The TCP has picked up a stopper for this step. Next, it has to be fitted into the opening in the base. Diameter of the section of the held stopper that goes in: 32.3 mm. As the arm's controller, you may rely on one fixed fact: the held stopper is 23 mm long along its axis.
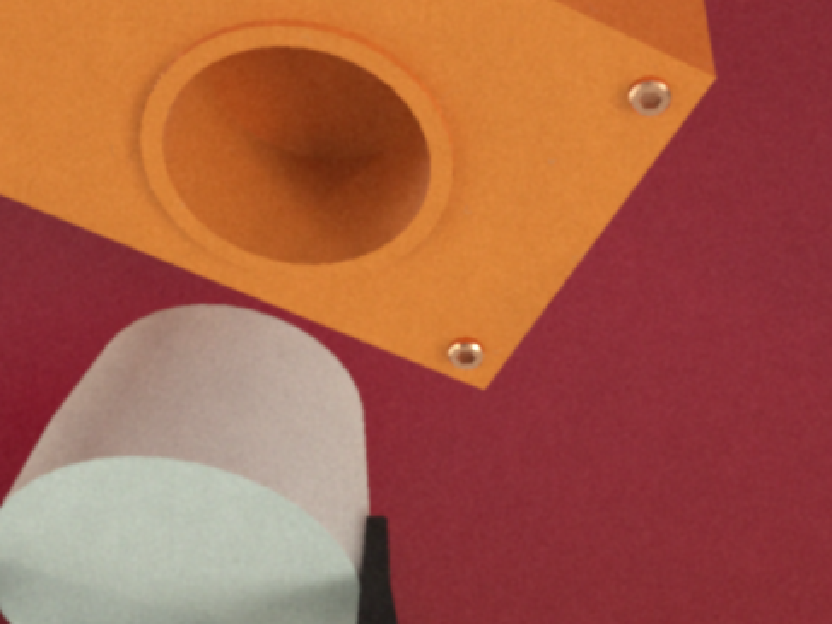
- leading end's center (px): (228, 409)
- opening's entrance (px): (296, 161)
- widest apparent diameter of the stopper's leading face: 274 px
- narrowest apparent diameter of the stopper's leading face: 193 px
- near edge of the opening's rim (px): (326, 52)
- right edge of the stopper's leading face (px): (359, 443)
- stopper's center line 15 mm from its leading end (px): (194, 522)
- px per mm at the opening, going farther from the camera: 6.5
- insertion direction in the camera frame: [0.06, -0.58, 0.81]
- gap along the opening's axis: 0.0355 m
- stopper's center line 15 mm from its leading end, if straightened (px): (196, 526)
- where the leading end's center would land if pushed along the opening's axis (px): (285, 199)

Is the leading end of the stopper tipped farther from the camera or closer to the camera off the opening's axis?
farther

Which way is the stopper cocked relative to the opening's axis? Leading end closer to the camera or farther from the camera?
farther

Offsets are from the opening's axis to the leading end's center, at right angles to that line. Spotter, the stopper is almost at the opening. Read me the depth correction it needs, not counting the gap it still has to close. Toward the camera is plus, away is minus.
+6.2 mm
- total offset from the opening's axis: 0.0062 m
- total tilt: 2°
